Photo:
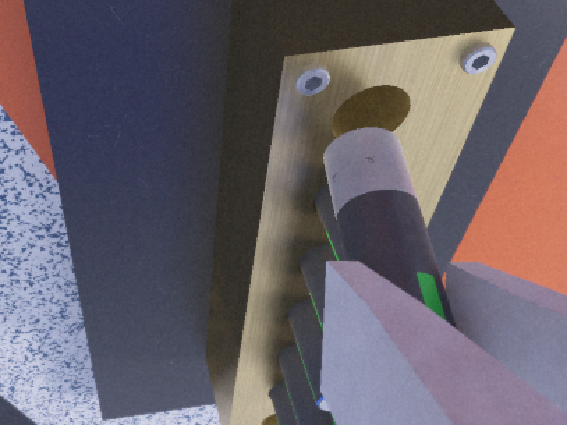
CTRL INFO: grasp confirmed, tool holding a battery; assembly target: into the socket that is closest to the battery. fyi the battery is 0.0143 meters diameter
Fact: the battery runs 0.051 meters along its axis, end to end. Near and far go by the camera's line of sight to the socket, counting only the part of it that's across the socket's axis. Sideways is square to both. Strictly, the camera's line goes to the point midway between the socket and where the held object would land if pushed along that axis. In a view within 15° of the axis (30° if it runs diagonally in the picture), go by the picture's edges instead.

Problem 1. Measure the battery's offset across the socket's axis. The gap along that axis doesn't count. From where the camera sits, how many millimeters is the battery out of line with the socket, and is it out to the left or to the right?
4.5 mm, to the left
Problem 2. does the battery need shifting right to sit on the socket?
yes
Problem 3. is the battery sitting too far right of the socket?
no
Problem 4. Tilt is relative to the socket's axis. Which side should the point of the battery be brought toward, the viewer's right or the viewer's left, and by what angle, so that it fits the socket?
The viewer's left, 8°
